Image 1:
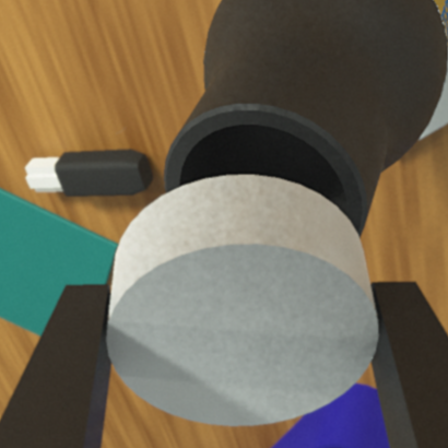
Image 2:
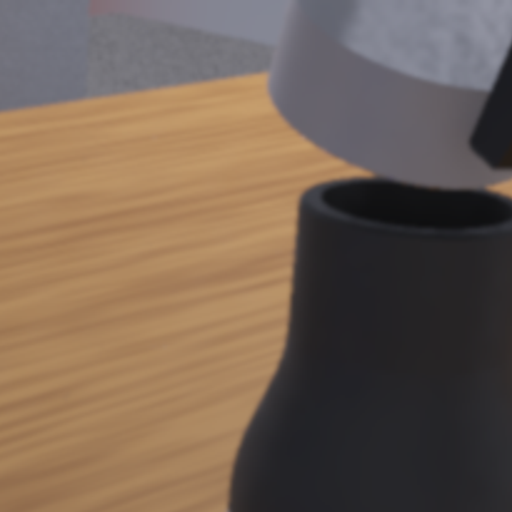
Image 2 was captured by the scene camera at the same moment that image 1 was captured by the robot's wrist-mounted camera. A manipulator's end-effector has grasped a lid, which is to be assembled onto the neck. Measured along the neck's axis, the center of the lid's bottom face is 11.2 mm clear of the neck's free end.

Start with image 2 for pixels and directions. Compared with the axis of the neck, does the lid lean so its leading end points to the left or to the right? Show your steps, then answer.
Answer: Leading end at (402, 114)
10 mm back along its center line: (426, 38)
If it were straight, that would be at (411, 29)
The difference has a component of 16.2 px to the right
At about 8.57 px/mm, that's 16.2 / 8.57 = 1.9 mm
Its tail end leans asin(1.9 / 10) = 11° that way, so its leading end points to the left
=> Left
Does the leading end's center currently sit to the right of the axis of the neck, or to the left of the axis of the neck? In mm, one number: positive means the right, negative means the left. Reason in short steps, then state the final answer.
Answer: Leading end at (402, 114), neck at (417, 203)
Gap along the axis ≈ 11.2 mm
Pushed straight on, it lands at (392, 206)
Its miss has a component of 25.3 px to the left
Scale that way ≈ 8.14 px/mm
Offset = 25.3 / 8.14 = 3.1 mm
=> -3.1
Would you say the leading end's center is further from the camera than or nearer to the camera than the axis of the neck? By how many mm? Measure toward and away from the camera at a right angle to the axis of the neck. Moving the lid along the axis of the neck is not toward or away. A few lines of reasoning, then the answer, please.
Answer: Image 2: leading end at (402, 114), neck at (417, 203)
Image 1: leading end at (239, 275), neck at (261, 201)
Let g be the gap along the axis, d the offset away from image 2's camera, and s the offset to the right in image 2
s ≈ -3.1 mm
In image 2 it looks 10.2 mm out along the axis: 0.97 g + 0.24 d = 10.2
In image 1 it looks 1.5 mm across the axis (right is positive): -0.92 d + 0.38 s = 1.5
Solving: g = 11.2 mm, d = -2.9 mm
=> 2.9 mm nearer
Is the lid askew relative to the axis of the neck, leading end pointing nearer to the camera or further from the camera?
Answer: Further
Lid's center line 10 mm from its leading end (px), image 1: (241, 329)
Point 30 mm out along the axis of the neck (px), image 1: (191, 352)
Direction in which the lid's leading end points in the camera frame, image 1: [-0.01, -0.74, 0.68]
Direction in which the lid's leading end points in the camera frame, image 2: [-0.21, 0.72, 0.66]
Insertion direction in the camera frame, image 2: [-0.06, 0.90, 0.44]
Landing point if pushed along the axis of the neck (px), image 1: (261, 225)
